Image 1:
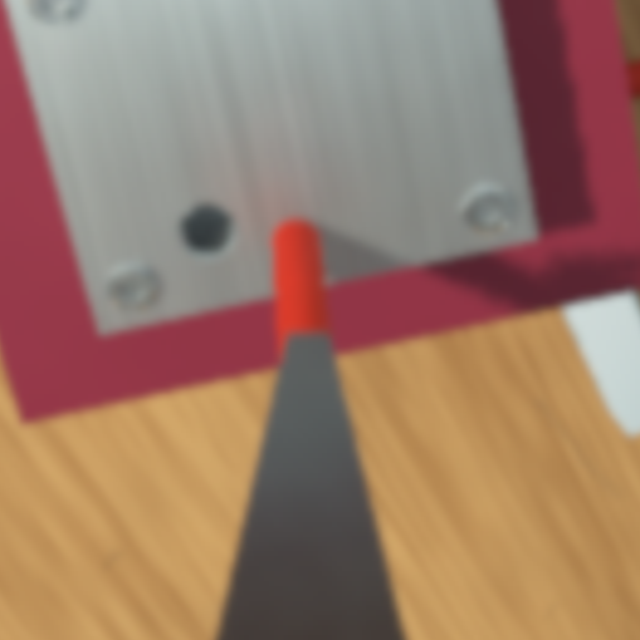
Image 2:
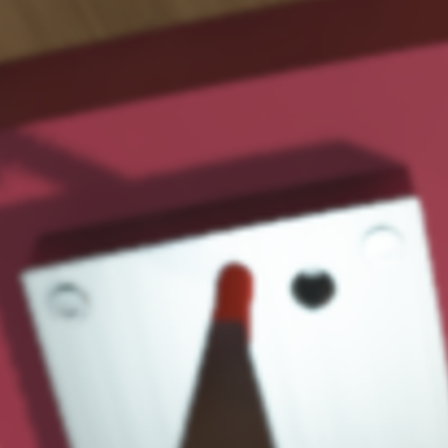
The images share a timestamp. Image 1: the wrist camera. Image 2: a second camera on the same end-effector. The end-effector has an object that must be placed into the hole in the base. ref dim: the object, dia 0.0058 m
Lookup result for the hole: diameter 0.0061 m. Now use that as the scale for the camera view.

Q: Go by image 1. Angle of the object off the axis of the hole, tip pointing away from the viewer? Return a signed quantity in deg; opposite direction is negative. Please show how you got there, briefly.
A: Tip at (296, 240)
20 mm back along its center line: (303, 318)
If it were straight, that would be at (303, 306)
The difference has a component of 12.6 px away from the viewer
At about 8.43 px/mm, that's 12.6 / 8.43 = 1.5 mm
Its back end leans asin(1.5 / 20) = 4° that way, so its tip points toward the viewer
Answer: -4
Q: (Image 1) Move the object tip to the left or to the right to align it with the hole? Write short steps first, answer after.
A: Tip at (296, 240), hole at (207, 231)
Gap along the axis ≈ 0.4 mm
Pushed straight in, it lands at (296, 239)
Its miss has a component of 88.1 px to the right
Scale that way ≈ 8.32 px/mm
Offset = 88.1 / 8.32 = 10.6 mm
Answer: Left
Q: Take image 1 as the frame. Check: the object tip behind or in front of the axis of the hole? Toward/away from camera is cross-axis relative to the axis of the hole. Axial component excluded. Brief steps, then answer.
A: Image 1: tip at (296, 240), hole at (207, 231)
Image 2: tip at (235, 279), hole at (313, 288)
Let g be the gap along the axis, d the offset away from image 1's camera, and s the offset to the right in image 1
s ≈ 10.6 mm
In image 1 it looks 0.9 mm out along the axis: 0.35 g + 0.93 d - 0.07 s = 0.9
In image 2 it looks -1.5 mm out along the axis: 0.39 g - 0.92 d - 0.02 s = -1.5
Solving: g = 0.5 mm, d = 1.6 mm
Answer: Behind
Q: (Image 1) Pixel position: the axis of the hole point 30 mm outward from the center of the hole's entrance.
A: (205, 333)
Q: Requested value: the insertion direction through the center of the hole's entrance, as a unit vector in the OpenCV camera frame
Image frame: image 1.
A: [-0.05, -0.44, 0.90]
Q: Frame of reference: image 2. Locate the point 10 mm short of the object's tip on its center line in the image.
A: (233, 303)
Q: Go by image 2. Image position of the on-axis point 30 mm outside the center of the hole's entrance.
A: (316, 386)
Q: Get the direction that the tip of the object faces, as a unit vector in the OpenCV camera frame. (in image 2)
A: [0.04, -0.37, 0.93]
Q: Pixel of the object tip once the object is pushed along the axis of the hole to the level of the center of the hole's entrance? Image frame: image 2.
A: (235, 278)
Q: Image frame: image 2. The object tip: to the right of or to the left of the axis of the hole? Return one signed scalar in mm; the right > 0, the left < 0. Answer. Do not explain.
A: -10.7
